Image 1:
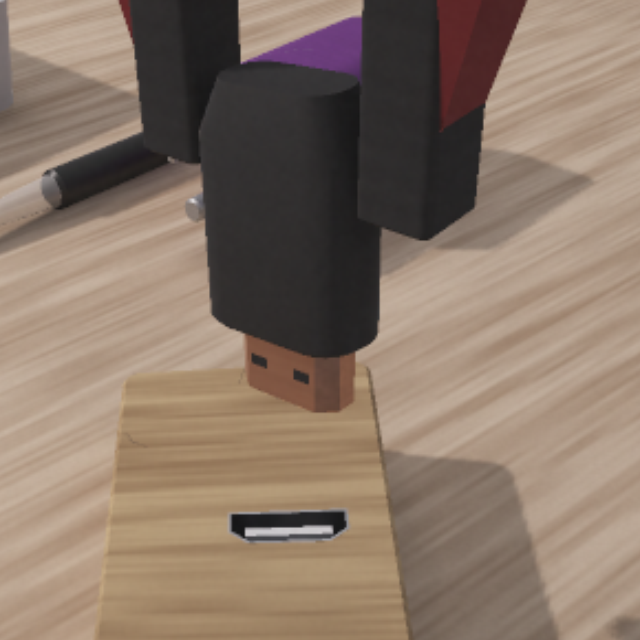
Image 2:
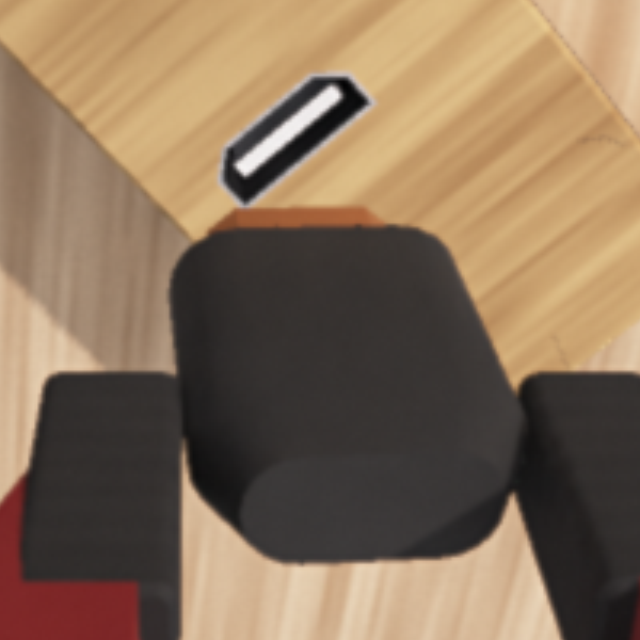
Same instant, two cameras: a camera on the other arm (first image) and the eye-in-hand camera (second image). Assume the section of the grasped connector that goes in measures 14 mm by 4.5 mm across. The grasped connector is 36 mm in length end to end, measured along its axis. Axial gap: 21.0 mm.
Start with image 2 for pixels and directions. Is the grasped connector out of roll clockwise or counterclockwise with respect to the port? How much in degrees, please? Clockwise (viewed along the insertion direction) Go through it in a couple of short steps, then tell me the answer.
Across its tip, its midline runs from x=206, y=234 to x=389, y=230
Matched to the port, that would run from x=229, y=288 to x=369, y=175
So it's rolled about 42° clockwise
So: Clockwise, 42°
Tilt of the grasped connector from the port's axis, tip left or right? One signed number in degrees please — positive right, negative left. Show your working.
Tip at x=298, y=232
30 mm back along its center line: x=359, y=450
If it were straight, that would be at x=329, y=422
The difference has a component of 25.3 px right
At about 16.89 px/mm, that's 25.3 / 16.89 = 1.5 mm
Its tail end leans asin(1.5 / 30) = 3° that way, so its tip points left
So: -3
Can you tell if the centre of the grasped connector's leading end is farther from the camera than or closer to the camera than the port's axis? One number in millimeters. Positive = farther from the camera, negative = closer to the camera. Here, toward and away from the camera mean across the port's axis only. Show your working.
Image 2: tip at x=298, y=232, port at x=288, y=134
Image 1: tip at x=293, y=392, port at x=288, y=526
Let g be the gap along the axis, d the offset away from image 2's camera, and s the offset to the right in image 2
s ≈ -0.6 mm
In image 2 it looks 7.5 mm out along the axis: 0.32 g + 0.95 d + 0.01 s = 7.5
In image 1 it looks 15.6 mm out along the axis: 0.73 g + 0.59 d + 0.34 s = 15.6
Solving: g = 21.0 mm, d = 0.8 mm
So: 0.8
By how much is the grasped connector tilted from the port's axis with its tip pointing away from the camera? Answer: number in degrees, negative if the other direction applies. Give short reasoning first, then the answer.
Tip at x=298, y=232
30 mm back along its center line: x=359, y=450
If it were straight, that would be at x=329, y=422
The difference has a component of 33.4 px farther from the camera
At about 14.7 px/mm, that's 33.4 / 14.7 = 2.3 mm
Its tail end leans asin(2.3 / 30) = 4° that way, so its tip points closer to the camera
So: -4
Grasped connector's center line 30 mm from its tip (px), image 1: x=287, y=139
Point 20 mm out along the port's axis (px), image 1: x=285, y=402
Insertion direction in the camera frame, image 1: [0.12, 0.74, 0.66]
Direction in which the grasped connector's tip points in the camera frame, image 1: [0.11, 0.80, 0.59]
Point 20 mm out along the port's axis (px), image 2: x=303, y=215
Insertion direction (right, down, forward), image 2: [0.00, -0.46, 0.89]
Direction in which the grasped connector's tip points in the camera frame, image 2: [-0.06, -0.51, 0.86]
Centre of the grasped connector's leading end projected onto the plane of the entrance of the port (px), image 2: x=283, y=144
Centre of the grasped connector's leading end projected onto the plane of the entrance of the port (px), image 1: x=295, y=523
